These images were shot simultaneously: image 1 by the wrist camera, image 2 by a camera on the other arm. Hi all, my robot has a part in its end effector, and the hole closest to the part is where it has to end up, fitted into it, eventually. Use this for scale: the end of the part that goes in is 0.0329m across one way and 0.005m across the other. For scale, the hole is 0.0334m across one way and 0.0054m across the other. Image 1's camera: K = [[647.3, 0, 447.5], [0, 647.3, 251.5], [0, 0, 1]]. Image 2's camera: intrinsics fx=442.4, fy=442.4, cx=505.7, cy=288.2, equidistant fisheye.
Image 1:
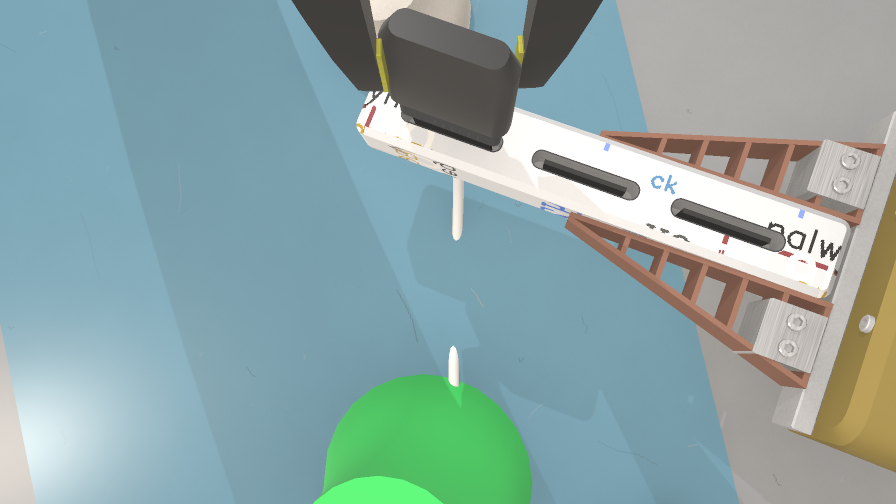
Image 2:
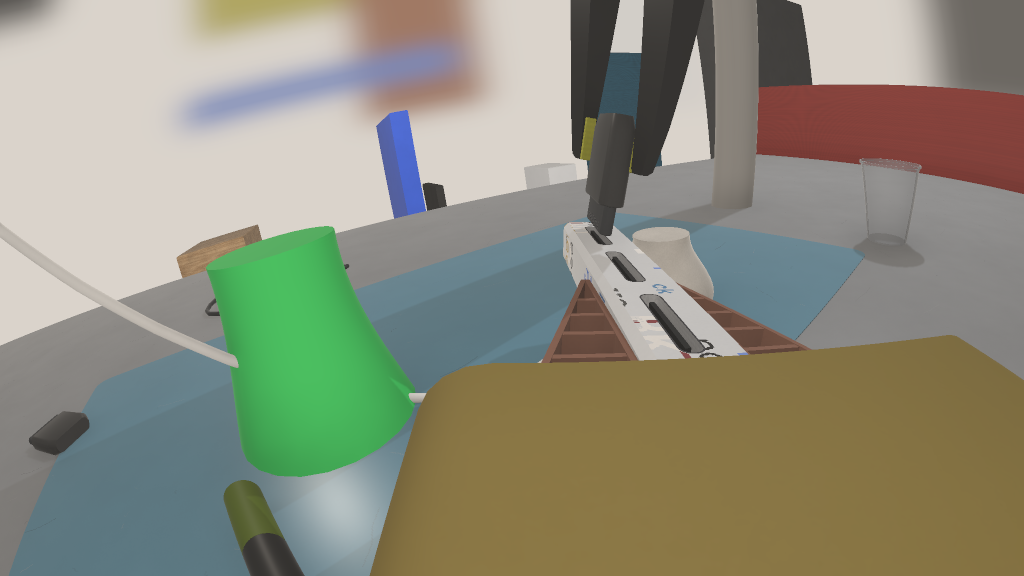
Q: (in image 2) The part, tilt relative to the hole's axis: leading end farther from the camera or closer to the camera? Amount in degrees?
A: 1° farther
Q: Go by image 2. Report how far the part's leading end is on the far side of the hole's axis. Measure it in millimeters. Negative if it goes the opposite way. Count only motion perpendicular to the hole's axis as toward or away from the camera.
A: 0.0
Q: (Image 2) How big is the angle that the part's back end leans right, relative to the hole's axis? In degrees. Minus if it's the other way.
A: 7
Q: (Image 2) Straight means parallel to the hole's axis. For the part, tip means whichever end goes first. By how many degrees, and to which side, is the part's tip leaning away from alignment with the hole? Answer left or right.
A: 7 degrees, left
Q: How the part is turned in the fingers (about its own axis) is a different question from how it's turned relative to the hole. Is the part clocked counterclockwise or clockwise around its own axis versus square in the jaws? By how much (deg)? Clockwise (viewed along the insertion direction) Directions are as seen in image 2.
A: 23° clockwise
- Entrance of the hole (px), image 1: (451, 127)
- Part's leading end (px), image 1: (450, 123)
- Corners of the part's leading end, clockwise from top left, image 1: (405, 99), (502, 134), (496, 148), (399, 112)
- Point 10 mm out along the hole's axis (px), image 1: (448, 116)
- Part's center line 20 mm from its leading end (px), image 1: (449, 91)
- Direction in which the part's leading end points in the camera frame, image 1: [0.01, 0.25, 0.97]
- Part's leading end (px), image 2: (598, 225)
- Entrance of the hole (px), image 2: (597, 235)
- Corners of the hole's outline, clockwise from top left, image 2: (584, 227), (596, 227), (612, 244), (599, 244)
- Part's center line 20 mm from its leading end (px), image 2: (606, 178)
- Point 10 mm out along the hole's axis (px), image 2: (598, 211)
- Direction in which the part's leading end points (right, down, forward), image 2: [-0.11, 0.92, 0.37]
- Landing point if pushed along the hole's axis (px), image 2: (597, 235)
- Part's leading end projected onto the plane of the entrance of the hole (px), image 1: (451, 127)
